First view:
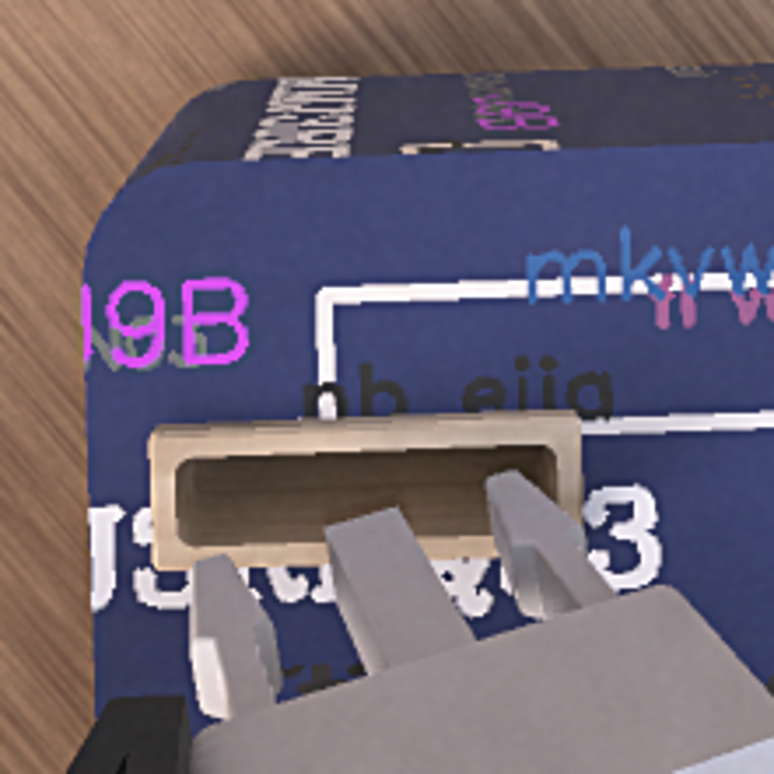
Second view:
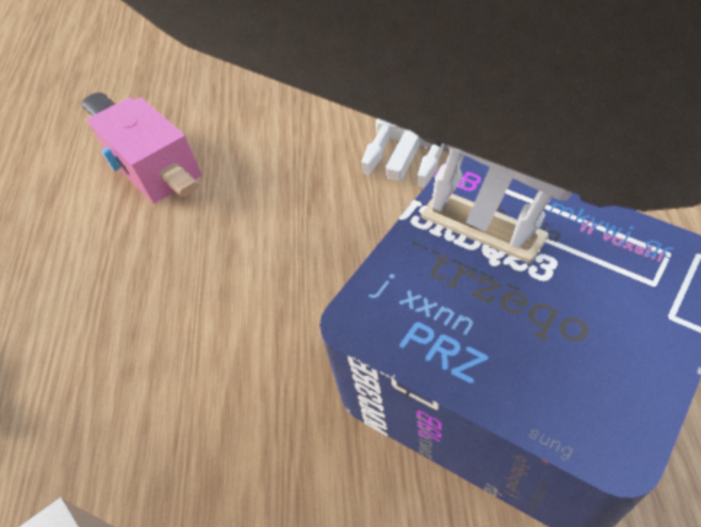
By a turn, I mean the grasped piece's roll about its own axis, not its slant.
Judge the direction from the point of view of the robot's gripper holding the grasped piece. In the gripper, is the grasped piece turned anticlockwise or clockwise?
Anticlockwise
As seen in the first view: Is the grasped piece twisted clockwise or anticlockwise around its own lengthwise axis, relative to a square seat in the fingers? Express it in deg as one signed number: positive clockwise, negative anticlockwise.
-8
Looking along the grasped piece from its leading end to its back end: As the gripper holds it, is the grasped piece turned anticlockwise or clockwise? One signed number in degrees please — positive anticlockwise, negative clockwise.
-8
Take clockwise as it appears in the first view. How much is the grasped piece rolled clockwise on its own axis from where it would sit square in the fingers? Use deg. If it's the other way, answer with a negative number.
-8
